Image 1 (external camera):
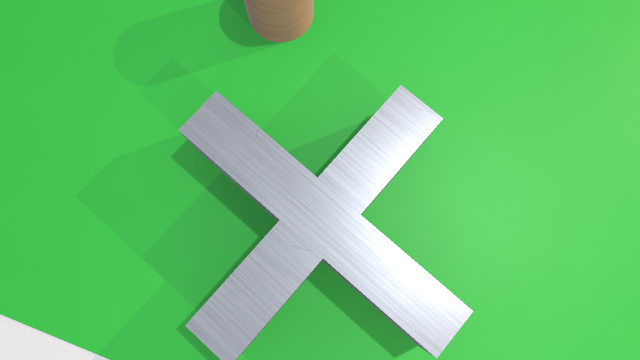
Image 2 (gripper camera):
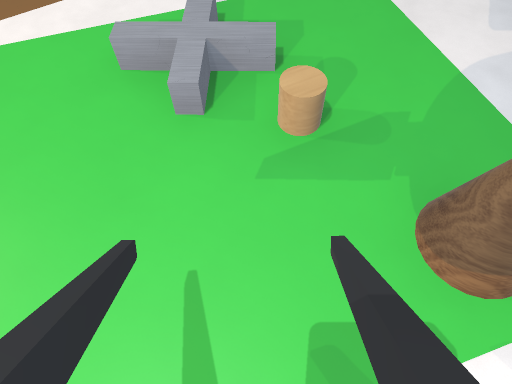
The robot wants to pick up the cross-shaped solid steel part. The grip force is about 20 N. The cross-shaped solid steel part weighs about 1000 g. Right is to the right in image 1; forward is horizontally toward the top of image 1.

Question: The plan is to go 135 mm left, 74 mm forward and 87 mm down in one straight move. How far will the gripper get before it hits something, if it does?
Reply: About 81 mm
